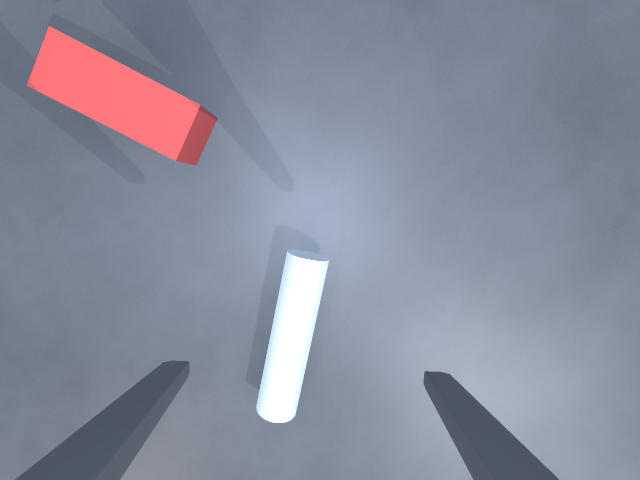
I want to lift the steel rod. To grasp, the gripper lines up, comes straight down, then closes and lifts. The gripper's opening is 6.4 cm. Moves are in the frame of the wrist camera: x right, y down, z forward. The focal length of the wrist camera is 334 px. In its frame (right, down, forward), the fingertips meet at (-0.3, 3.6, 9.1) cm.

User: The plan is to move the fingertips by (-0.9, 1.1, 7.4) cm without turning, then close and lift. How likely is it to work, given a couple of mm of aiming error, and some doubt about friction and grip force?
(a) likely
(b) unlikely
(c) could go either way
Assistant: c
